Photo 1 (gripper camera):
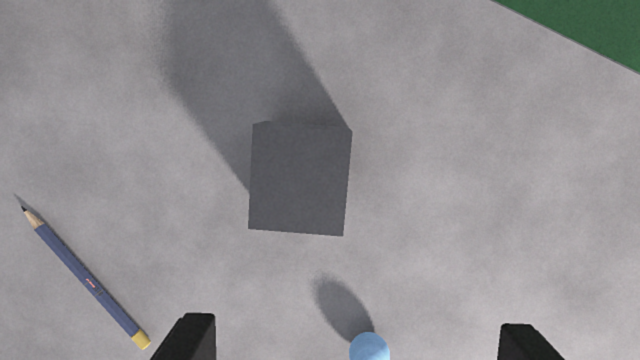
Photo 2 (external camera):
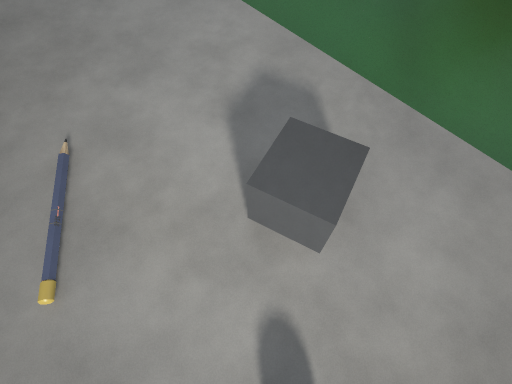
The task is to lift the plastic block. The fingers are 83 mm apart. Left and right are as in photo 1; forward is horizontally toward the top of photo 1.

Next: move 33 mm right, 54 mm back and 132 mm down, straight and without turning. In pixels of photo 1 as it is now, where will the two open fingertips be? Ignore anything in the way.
[327, 304] and [457, 308]

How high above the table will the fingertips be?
49 mm

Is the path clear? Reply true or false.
true

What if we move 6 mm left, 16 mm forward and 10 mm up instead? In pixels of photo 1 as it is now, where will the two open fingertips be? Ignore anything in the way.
[180, 316] and [492, 326]

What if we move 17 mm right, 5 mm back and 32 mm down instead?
[286, 312] and [506, 320]

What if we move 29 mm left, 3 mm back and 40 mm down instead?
[172, 296] and [380, 303]

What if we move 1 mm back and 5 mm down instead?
[220, 342] and [489, 352]

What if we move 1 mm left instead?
[212, 349] and [491, 359]
